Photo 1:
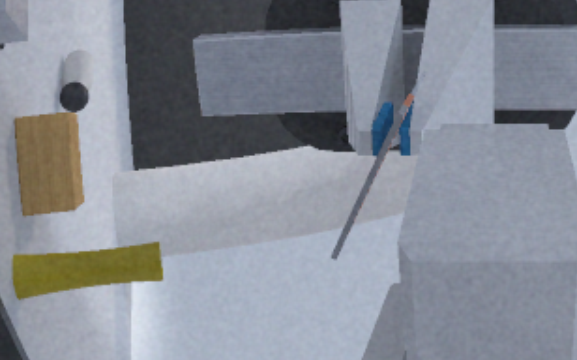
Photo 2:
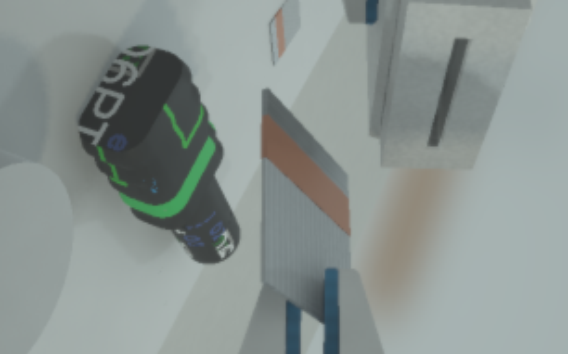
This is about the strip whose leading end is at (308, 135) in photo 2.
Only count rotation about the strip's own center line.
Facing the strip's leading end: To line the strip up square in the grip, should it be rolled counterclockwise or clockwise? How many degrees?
Counterclockwise, 27°
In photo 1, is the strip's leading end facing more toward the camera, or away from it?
Toward
